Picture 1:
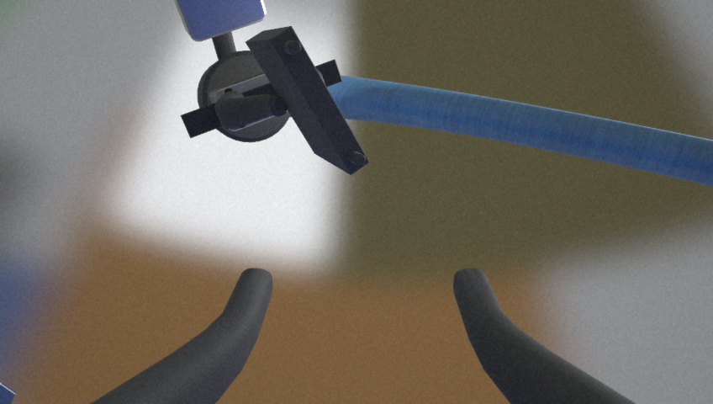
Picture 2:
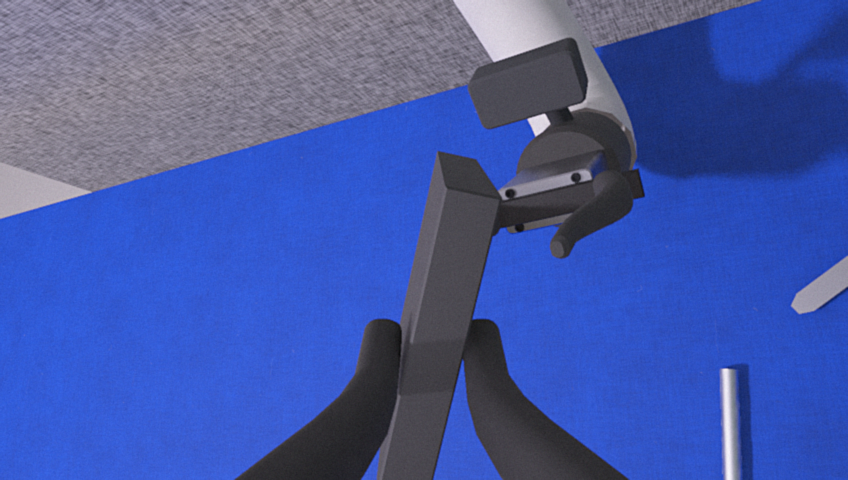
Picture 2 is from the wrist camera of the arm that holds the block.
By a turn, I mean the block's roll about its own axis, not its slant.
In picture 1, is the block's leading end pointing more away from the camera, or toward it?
toward

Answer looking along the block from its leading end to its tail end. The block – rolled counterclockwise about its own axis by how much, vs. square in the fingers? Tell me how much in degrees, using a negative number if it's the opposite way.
+12

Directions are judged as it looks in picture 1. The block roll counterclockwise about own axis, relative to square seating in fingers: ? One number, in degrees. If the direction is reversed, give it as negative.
+12

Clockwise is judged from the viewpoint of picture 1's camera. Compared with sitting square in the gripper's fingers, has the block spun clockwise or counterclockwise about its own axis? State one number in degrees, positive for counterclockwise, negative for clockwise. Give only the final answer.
+12
